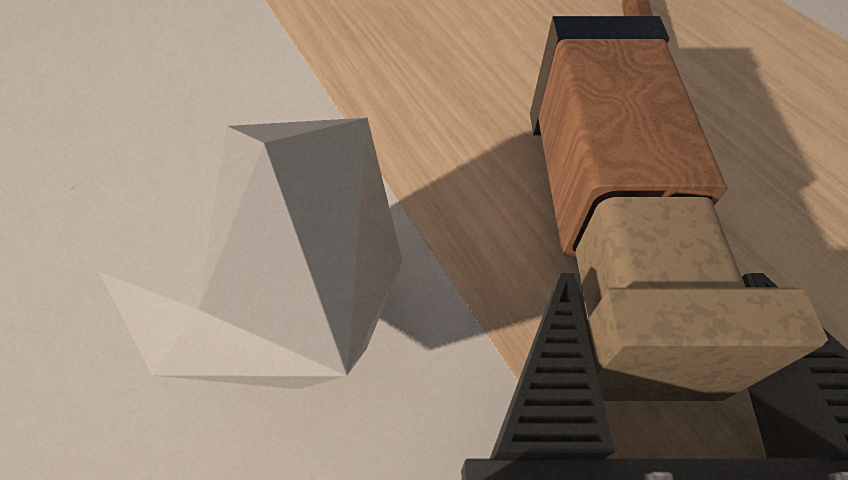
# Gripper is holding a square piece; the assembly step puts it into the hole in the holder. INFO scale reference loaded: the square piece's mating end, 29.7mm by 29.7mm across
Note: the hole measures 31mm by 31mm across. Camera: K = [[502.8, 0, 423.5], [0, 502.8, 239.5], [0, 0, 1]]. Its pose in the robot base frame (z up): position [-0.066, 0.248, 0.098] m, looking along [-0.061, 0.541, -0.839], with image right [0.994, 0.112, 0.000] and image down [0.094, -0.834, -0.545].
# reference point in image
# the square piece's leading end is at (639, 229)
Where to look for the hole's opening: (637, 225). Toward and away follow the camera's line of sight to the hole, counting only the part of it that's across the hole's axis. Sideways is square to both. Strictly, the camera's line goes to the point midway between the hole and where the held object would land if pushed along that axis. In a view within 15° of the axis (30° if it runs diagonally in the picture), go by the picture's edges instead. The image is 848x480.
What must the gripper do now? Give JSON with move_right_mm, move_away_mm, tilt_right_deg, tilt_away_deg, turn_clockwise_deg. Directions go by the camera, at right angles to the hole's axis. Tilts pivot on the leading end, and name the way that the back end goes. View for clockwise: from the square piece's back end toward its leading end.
{"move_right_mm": -0.1, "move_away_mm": 0.2, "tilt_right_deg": 0, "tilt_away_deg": 0, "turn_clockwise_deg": 0}

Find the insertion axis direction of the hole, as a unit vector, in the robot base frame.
[-0.11, 0.99, 0.00]

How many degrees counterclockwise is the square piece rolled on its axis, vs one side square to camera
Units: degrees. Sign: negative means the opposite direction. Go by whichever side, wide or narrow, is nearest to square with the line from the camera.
-27

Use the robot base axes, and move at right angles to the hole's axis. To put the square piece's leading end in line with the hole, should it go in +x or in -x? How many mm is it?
0.0 mm

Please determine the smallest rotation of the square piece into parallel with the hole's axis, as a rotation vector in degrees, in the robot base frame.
[0, 0, 0]

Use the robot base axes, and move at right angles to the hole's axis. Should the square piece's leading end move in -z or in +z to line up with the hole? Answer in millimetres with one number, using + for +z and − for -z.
-0.3
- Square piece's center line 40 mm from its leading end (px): (678, 370)
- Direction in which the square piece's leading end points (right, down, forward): [0.00, -0.84, 0.54]
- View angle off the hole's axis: 58°
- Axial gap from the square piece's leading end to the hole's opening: 1.7 mm
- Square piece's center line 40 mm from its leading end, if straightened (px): (678, 370)
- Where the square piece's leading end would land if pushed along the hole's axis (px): (637, 224)
